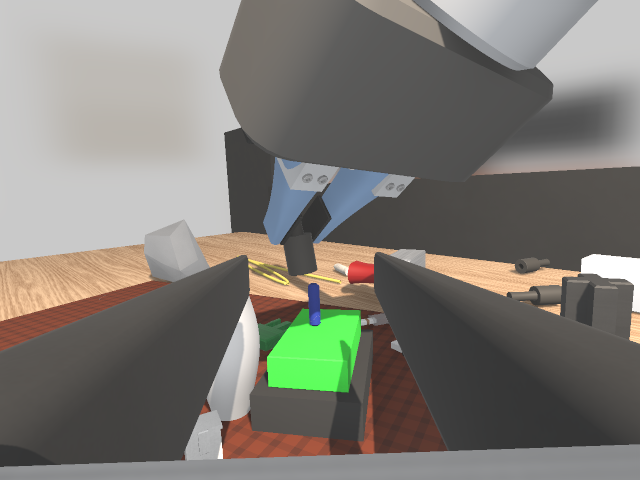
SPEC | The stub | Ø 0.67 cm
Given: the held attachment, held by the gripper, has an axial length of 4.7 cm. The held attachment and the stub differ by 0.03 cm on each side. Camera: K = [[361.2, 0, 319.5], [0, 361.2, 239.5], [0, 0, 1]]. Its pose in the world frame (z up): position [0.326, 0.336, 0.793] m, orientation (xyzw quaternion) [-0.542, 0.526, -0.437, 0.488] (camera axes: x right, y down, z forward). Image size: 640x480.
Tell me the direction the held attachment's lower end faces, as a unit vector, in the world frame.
[-0.03, -0.13, -0.99]
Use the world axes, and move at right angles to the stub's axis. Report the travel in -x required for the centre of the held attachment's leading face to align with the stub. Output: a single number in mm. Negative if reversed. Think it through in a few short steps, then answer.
Move right ≈ 5.7 mm, along [0.11, -0.99, 0.00]
Move away from the camera ≈ -8.8 mm, along [0.99, 0.11, 0.00]
x: 5.7 × 0.11 + -8.8 × 0.99 = -8.1 mm
So: 8.1
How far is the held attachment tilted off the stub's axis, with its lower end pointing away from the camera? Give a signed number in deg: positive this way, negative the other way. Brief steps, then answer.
If it were straight, the held attachment would be seen about 77° from end-on
It's seen about 80° from end-on
Its tail end leans 80 - 77 = 3° away from the camera, so its lower end points towards the camera
So: -3
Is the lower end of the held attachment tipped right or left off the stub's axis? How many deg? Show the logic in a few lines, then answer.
Lower end at [303, 272]
20 mm back along its center line: [297, 239]
If it were straight, that would be at [301, 239]
The difference has a component of 4.3 px left
At about 1.68 px/mm, that's 4.3 / 1.68 = 2.6 mm
Its tail end leans asin(2.6 / 20) = 7° that way, so its lower end points right
So: Right, 7°
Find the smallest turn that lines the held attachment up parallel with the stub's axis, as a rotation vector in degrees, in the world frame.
[8, -2, 0]
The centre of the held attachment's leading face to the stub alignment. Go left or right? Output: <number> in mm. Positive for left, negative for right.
-5.7
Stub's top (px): [313, 283]
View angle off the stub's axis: 75°
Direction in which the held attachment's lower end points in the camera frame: [0.17, 0.98, 0.10]
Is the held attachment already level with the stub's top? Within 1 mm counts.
No
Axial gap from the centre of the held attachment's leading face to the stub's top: 5.1 mm
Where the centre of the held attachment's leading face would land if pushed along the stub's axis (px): [303, 280]
